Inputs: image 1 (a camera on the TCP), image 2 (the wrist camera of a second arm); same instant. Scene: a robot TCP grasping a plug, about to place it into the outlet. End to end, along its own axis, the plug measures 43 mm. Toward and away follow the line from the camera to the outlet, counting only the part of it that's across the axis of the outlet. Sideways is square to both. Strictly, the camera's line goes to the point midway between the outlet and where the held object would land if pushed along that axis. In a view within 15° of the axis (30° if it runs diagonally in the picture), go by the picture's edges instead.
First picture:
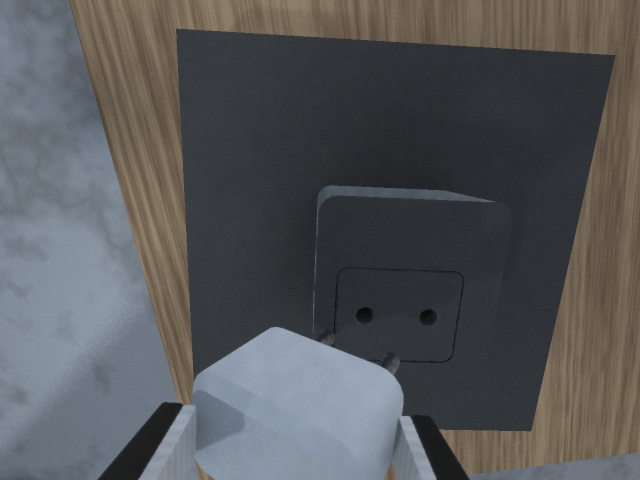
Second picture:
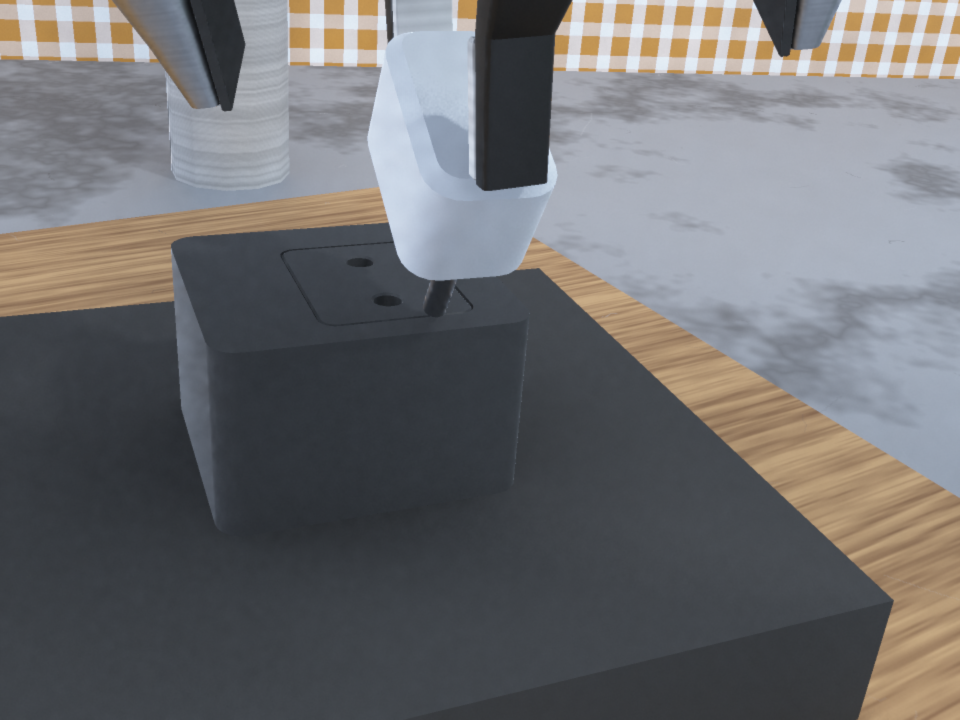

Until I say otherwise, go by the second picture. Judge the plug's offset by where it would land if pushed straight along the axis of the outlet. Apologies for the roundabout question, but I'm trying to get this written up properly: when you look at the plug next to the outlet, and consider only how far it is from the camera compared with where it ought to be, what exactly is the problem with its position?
It's too close to the camera
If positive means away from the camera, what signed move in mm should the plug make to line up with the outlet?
+9 mm
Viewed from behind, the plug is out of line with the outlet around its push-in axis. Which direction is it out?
Clockwise
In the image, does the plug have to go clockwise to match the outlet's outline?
No.
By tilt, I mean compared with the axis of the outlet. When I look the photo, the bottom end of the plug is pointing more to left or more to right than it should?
left
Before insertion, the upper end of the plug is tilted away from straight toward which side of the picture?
Right
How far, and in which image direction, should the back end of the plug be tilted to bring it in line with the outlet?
8.2° to the left
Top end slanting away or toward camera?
toward
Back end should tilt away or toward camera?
away
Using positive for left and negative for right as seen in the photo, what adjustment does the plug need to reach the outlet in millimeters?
+9 mm
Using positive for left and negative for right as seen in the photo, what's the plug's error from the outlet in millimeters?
-9 mm
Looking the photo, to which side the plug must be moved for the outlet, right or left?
Left
